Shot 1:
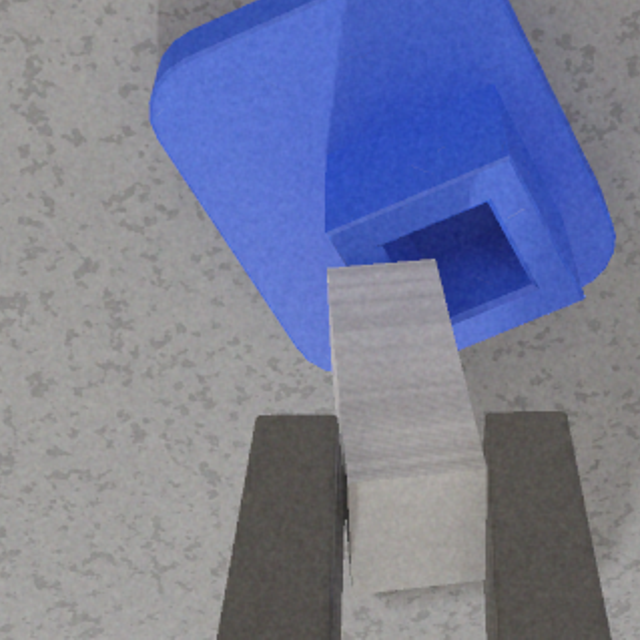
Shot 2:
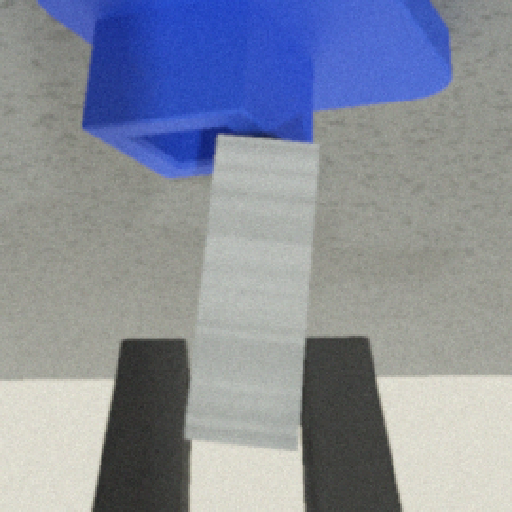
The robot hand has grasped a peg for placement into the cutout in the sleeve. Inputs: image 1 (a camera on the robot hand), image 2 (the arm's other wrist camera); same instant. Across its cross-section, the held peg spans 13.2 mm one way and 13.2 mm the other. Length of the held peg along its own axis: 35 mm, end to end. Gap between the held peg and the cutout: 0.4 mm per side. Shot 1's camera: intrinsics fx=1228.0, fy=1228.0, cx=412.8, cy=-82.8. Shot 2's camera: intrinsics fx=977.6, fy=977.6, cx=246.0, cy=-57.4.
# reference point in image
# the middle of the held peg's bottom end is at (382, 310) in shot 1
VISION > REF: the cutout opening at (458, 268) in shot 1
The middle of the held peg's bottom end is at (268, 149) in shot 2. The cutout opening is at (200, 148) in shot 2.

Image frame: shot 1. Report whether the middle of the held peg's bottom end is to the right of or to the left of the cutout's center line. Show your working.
Tip at (382, 310), cutout at (458, 268)
Gap along the axis ≈ 1.3 mm
Pushed straight in, it lands at (382, 303)
Its miss has a component of 79.4 px left
Scale that way ≈ 8.14 px/mm
Offset = 79.4 / 8.14 = 9.8 mm
Answer: Left
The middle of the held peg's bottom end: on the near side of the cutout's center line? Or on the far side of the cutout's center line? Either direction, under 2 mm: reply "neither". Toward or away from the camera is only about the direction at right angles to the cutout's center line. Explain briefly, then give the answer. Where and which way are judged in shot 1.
Shot 1: tip at (382, 310), cutout at (458, 268)
Shot 2: tip at (268, 149), cutout at (200, 148)
Let g be the gap along the axis, d the offset away from shot 1's camera, and s the offset to the right in shot 1
s ≈ -9.8 mm
In shot 1 it looks 3.5 mm out along the axis: 0.64 g + 0.77 d + 0.04 s = 3.5
In shot 2 it looks -0.4 mm out along the axis: 0.95 g - 0.3 d + 0.04 s = -0.4
Solving: g = 1.3 mm, d = 4.0 mm
Answer: Far side
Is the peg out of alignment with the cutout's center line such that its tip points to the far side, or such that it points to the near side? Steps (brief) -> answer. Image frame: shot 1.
Tip at (382, 310)
30 mm back along its center line: (412, 490)
If it were straight, that would be at (395, 517)
The difference has a component of 23.0 px to the near side
At about 7.25 px/mm, that's 23.0 / 7.25 = 3.2 mm
Its tail end leans asin(3.2 / 30) = 6° that way, so its tip points to the far side
Answer: Far side
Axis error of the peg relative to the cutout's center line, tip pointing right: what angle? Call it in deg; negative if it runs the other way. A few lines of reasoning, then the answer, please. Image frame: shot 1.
Tip at (382, 310)
30 mm back along its center line: (412, 490)
If it were straight, that would be at (395, 517)
The difference has a component of 20.0 px right
At about 10.03 px/mm, that's 20.0 / 10.03 = 2.0 mm
Its tail end leans asin(2.0 / 30) = 4° that way, so its tip points left
Answer: -4
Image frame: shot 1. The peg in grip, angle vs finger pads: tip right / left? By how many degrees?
6° left
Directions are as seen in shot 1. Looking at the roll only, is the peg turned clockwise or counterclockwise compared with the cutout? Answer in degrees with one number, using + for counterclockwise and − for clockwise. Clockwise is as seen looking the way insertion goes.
-24
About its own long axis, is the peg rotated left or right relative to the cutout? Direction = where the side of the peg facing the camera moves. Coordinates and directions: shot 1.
Right
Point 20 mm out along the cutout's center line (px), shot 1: (476, 391)
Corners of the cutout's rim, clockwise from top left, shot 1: (382, 249), (488, 205), (532, 287), (430, 329)
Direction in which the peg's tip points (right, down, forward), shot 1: [-0.12, -0.29, 0.95]
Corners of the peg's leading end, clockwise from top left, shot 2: (218, 134), (319, 144), (314, 163), (221, 154)
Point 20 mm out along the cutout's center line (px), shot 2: (190, 297)
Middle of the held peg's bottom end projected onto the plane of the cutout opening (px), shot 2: (268, 140)
